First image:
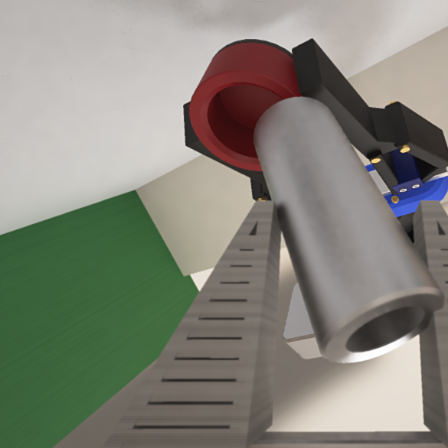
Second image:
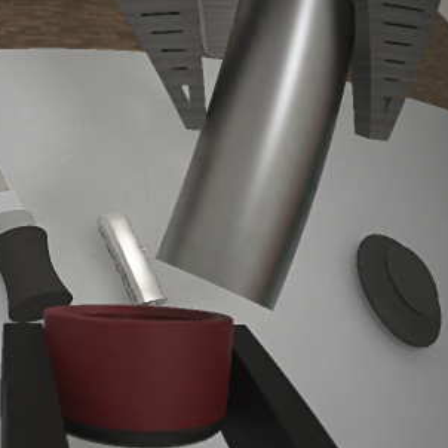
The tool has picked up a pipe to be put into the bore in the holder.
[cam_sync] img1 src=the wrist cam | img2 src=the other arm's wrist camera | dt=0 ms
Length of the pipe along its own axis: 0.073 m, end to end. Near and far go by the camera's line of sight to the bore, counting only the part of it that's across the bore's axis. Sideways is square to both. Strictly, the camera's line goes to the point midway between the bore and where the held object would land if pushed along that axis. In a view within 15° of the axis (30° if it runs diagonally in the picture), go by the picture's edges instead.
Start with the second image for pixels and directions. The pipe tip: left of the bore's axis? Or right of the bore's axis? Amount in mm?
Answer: 17 mm right
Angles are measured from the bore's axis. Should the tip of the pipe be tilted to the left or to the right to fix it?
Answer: The tip should be tilted to the right.
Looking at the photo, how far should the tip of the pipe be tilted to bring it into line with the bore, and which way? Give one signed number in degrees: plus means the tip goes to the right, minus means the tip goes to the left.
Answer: 20°
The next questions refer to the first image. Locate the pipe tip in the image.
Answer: (296, 135)
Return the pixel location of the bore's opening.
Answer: (251, 127)
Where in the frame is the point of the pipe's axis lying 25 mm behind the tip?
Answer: (318, 183)
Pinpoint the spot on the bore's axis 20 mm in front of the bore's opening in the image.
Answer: (240, 165)
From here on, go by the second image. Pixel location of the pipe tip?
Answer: (214, 284)
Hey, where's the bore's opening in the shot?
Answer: (138, 312)
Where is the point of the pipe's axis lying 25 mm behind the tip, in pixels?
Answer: (253, 178)
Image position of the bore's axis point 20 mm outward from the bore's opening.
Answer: (140, 220)
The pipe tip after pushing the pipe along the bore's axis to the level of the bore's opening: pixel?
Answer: (213, 315)
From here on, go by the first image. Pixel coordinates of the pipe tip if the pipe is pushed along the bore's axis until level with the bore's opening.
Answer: (298, 123)
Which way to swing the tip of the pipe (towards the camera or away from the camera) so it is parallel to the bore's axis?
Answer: Towards
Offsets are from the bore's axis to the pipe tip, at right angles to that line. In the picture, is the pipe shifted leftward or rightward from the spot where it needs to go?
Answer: It's shifted rightward.
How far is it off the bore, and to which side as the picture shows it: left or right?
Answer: 15 mm to the right
